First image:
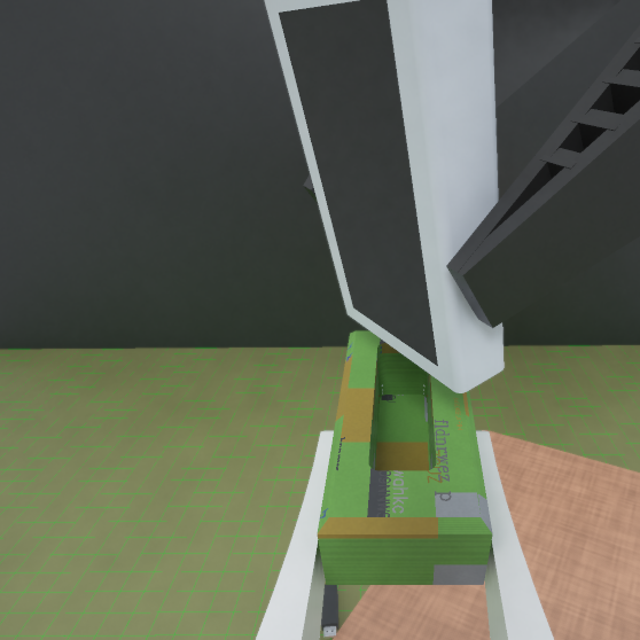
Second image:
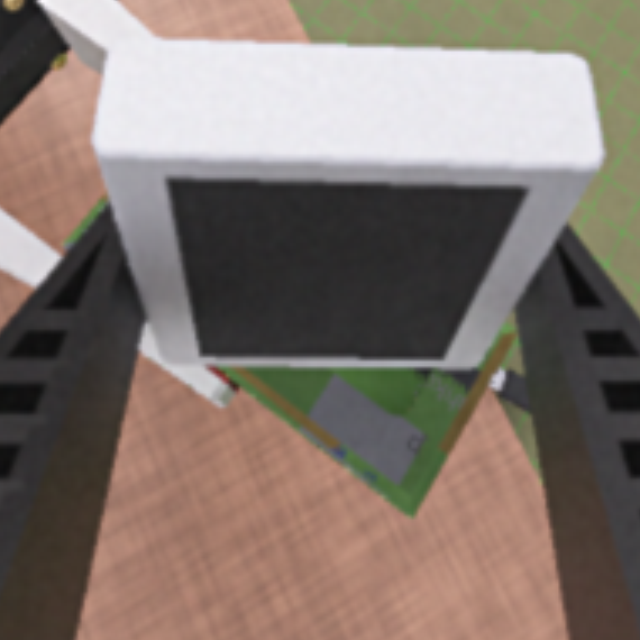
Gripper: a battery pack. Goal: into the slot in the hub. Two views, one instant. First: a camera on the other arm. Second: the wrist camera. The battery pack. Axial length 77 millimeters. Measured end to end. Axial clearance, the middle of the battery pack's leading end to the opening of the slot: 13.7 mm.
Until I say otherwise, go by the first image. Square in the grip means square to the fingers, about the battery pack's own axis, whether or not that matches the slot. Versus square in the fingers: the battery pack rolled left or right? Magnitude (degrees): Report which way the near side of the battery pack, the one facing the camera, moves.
0 degrees

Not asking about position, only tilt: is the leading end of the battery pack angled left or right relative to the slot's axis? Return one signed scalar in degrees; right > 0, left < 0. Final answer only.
+9

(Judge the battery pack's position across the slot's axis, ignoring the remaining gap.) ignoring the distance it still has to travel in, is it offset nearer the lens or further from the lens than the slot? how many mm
further from the lens, 8.1 mm

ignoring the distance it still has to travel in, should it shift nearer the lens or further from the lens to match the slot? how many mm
nearer the lens, 8.1 mm

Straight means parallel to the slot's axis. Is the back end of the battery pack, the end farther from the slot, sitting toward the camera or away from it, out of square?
Toward the camera

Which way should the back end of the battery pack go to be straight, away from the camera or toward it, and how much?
Away from the camera, 2 degrees.

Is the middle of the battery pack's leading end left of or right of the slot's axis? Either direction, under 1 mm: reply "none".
right

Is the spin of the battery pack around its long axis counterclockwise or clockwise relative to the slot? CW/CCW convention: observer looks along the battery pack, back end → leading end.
counterclockwise
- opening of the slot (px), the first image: (402, 396)
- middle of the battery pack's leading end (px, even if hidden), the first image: (416, 338)
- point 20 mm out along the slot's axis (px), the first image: (402, 333)
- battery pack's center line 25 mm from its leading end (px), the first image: (402, 250)
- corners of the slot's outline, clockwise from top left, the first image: (377, 342), (428, 342), (436, 470), (367, 470)
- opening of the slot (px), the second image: (300, 292)
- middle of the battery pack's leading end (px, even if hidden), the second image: (322, 323)
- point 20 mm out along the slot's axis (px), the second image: (296, 269)
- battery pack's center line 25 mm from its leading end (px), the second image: (329, 271)
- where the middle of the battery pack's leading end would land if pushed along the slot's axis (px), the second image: (323, 335)
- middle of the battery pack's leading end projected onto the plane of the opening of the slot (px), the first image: (416, 379)

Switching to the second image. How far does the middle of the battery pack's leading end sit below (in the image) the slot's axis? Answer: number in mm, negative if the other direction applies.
+7.7
